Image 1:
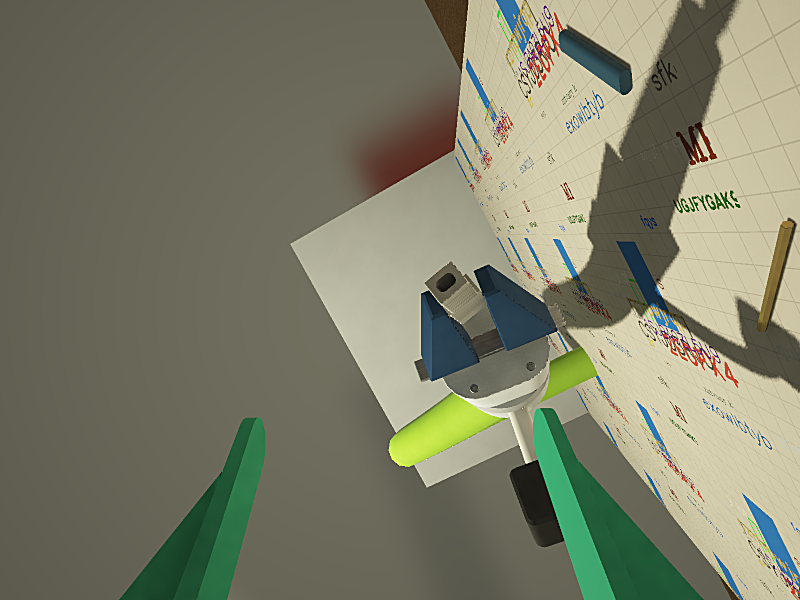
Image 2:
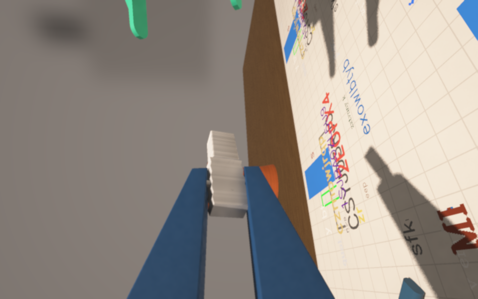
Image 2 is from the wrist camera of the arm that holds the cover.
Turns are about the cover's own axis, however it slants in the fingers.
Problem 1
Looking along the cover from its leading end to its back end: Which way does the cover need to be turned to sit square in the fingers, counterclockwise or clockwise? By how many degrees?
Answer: Clockwise, 16°
